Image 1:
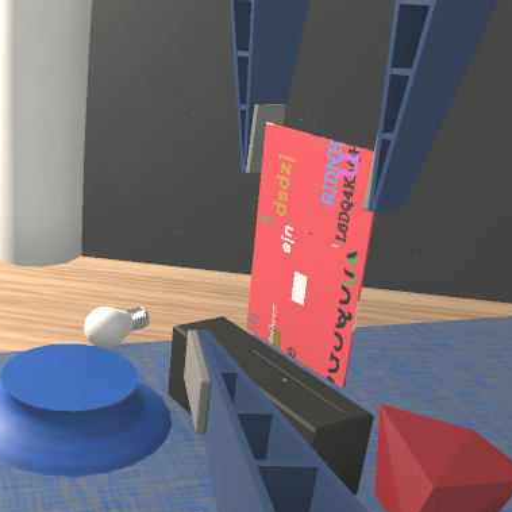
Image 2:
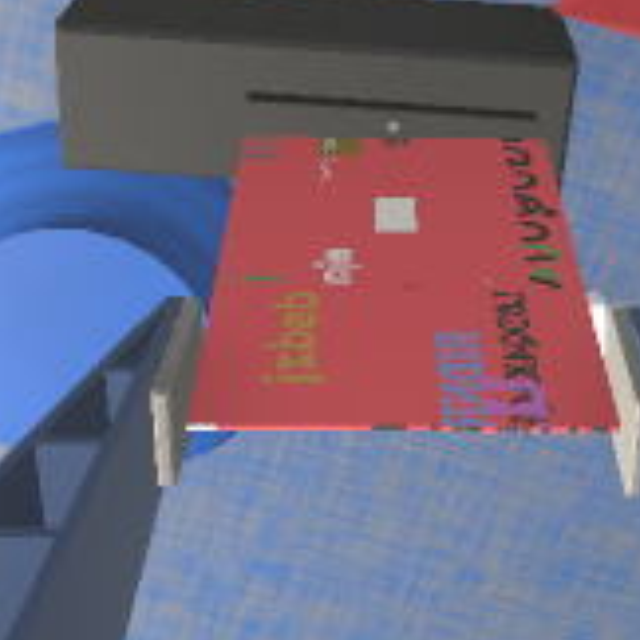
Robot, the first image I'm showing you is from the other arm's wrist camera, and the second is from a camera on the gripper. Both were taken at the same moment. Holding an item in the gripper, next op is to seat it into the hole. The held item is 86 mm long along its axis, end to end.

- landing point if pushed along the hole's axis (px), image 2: (395,118)
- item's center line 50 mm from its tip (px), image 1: (307,236)
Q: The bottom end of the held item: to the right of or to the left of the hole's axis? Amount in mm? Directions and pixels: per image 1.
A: left, 1.6 mm
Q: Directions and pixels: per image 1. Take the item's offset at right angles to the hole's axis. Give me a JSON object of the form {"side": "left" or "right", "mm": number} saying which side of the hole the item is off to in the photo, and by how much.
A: {"side": "left", "mm": 1.6}
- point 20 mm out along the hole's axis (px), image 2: (394,146)
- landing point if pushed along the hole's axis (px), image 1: (288,380)
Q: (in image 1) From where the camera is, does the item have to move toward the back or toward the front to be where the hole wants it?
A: back
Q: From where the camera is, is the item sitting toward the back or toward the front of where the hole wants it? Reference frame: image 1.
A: front
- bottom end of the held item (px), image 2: (394,139)
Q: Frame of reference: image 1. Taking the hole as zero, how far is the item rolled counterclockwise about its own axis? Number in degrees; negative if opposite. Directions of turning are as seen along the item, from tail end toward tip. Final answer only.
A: 3
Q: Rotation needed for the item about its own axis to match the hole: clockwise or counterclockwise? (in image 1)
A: clockwise
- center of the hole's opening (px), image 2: (394,106)
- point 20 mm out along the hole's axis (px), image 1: (299,333)
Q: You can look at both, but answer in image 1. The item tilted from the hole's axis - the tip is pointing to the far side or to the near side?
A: far side
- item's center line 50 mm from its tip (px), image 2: (399,281)
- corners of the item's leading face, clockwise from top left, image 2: (251,136), (537,138), (536,143), (252,140)
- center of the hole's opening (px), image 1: (292,378)
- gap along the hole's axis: 10.7 mm
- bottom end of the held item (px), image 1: (291,356)
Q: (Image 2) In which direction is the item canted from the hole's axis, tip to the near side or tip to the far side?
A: near side
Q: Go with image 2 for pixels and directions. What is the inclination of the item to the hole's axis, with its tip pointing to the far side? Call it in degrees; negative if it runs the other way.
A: -3
